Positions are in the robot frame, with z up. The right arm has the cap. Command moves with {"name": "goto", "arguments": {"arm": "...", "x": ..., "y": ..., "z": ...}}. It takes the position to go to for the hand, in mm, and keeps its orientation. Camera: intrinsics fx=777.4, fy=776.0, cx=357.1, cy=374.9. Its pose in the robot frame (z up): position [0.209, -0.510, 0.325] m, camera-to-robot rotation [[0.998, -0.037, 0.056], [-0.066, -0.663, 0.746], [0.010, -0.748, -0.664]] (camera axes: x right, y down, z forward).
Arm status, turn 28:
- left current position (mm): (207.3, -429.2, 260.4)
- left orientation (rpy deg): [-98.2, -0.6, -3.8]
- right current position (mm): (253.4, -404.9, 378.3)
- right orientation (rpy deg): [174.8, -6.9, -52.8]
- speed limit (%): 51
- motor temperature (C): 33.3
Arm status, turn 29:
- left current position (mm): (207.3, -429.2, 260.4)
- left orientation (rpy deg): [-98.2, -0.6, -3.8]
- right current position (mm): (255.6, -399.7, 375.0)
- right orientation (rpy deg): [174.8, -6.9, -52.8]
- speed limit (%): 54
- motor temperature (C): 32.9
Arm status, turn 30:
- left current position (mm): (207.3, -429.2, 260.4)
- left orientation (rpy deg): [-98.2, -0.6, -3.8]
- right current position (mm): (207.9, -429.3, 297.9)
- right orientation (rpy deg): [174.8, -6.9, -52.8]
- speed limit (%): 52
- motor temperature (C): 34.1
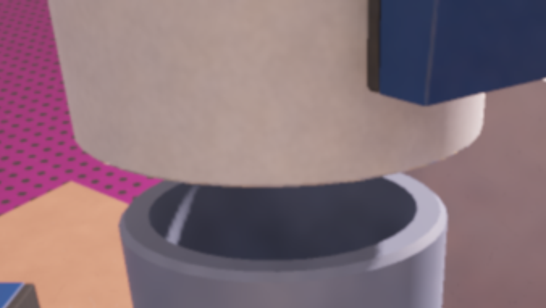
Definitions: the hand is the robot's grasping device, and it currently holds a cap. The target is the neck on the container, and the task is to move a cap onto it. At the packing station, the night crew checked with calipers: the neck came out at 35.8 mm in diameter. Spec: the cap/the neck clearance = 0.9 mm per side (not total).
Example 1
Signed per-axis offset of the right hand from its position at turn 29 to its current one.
(-47.7, -29.6, -77.1)

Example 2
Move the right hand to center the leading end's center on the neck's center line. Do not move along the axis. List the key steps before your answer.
Now at (207.9, -429.3, 297.9)
Move by (-0.2, -0.8, 0.1)
x: 207.9 - 0.2 = 207.7
y: -429.3 - 0.8 = -430.1
z: 297.9 + 0.1 = 298.0
Answer: {"name": "goto", "arguments": {"arm": "right", "x": 207.7, "y": -430.1, "z": 298.0}}
